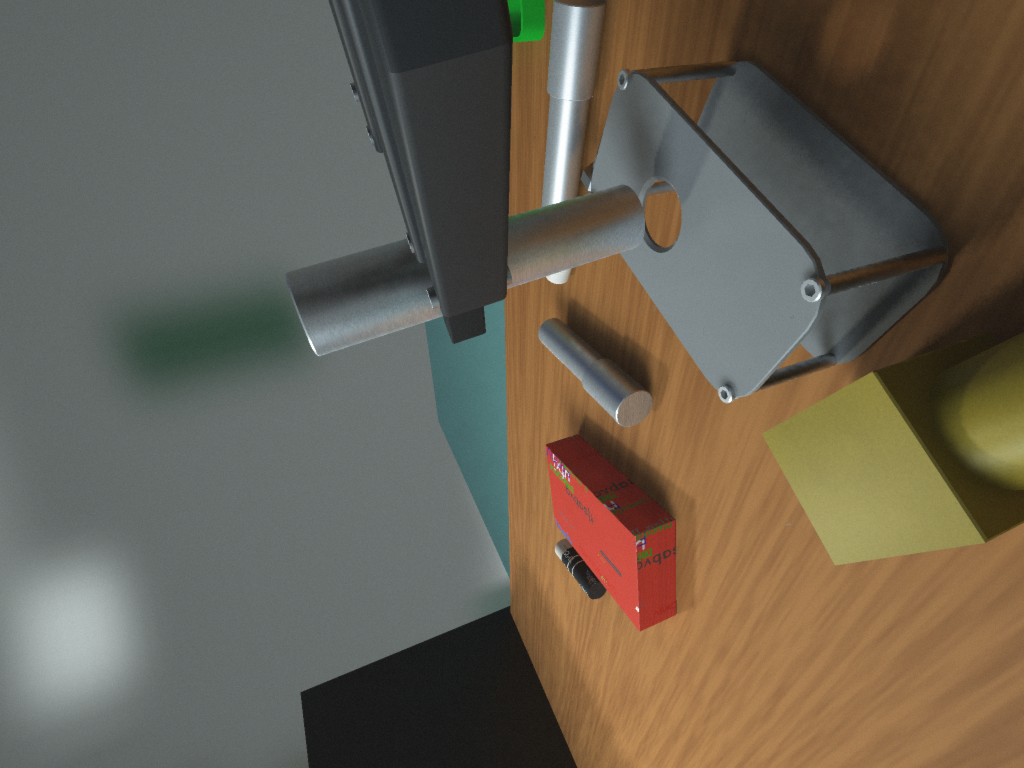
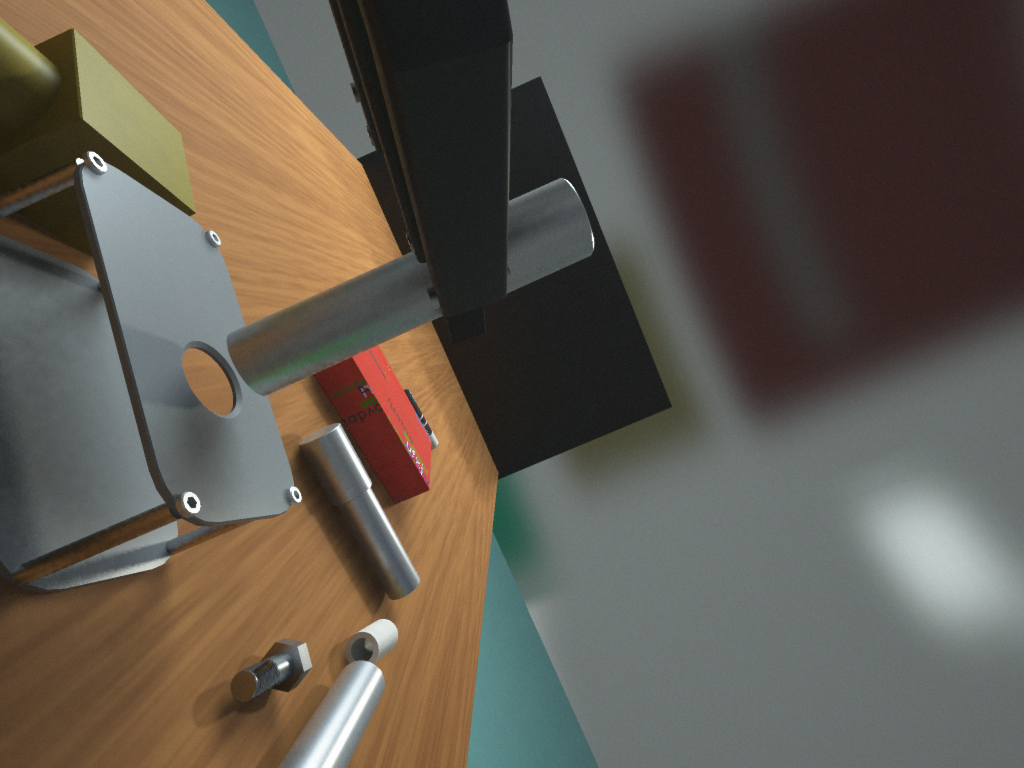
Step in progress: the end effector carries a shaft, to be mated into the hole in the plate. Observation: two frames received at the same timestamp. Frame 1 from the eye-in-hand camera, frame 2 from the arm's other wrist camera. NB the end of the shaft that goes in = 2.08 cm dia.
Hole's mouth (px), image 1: (658, 215)
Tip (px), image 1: (626, 217)
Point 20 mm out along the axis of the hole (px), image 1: (607, 225)
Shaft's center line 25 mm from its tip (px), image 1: (560, 237)
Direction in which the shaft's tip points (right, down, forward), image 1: [0.91, -0.34, 0.25]
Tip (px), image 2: (249, 364)
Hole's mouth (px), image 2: (214, 379)
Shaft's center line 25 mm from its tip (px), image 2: (327, 329)
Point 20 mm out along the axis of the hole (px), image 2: (274, 353)
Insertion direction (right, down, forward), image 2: [-0.92, 0.39, 0.04]
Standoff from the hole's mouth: 12.6 mm
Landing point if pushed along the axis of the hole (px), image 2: (211, 380)
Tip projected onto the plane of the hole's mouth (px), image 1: (658, 211)
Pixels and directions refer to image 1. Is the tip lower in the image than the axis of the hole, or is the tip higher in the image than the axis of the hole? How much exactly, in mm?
1.4 mm higher
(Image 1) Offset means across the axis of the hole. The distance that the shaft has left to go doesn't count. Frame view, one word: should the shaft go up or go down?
down
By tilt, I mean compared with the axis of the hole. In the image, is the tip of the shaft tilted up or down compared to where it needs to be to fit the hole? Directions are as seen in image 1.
up
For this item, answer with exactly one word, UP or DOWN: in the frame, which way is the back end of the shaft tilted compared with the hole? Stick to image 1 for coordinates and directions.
DOWN
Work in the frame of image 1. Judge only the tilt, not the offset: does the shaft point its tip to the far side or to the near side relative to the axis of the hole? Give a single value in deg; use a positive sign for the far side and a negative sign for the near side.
-1
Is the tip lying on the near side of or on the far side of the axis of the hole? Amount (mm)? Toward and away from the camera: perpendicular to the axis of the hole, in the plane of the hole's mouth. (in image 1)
0.5 mm to the near side
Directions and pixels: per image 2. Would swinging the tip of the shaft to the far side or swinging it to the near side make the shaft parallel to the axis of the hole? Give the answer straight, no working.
Far side
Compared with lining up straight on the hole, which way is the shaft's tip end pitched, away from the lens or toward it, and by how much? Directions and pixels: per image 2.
Toward the lens, 5°
